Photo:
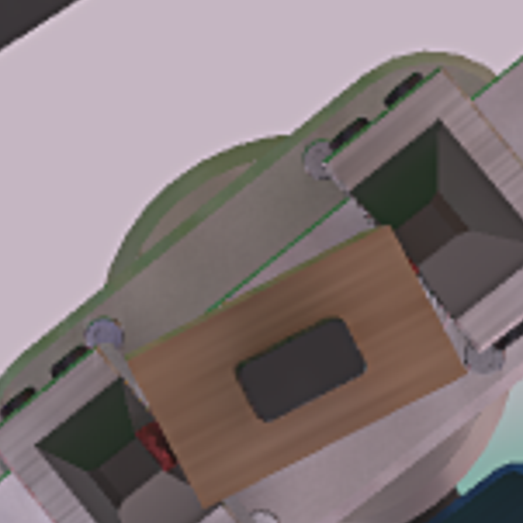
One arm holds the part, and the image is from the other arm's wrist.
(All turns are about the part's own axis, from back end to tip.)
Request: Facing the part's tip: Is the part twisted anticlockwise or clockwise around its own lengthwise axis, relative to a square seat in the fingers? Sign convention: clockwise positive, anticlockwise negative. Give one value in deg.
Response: 12
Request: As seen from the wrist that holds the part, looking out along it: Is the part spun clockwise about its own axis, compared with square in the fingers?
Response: no
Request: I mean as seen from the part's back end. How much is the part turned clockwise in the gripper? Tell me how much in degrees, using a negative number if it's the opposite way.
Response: -12
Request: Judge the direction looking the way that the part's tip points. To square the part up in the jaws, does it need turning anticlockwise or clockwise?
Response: clockwise
